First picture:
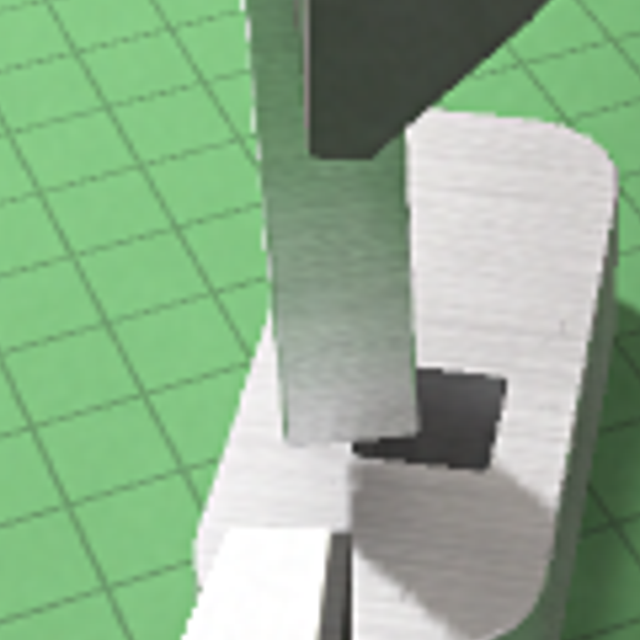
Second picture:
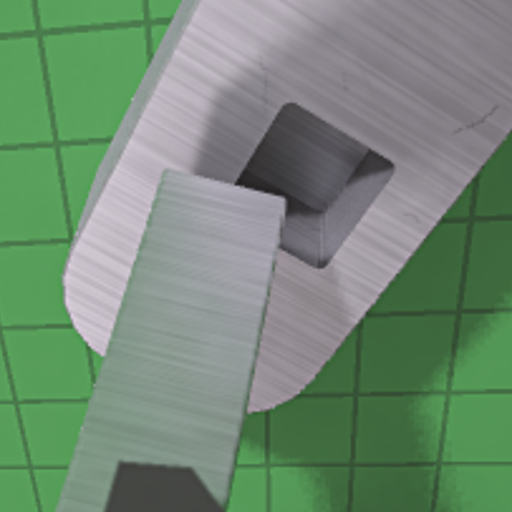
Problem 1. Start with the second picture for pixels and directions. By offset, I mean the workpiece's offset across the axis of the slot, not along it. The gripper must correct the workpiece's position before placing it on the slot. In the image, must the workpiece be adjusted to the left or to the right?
To the right
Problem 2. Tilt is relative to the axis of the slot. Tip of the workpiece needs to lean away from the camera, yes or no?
Yes
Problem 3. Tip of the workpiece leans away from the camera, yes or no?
No
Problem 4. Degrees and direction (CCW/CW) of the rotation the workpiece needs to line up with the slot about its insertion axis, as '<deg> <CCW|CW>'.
17 CW
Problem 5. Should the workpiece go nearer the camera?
Yes
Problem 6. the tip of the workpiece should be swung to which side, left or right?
left
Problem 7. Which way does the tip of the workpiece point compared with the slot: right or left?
Right
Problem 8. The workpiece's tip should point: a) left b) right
a
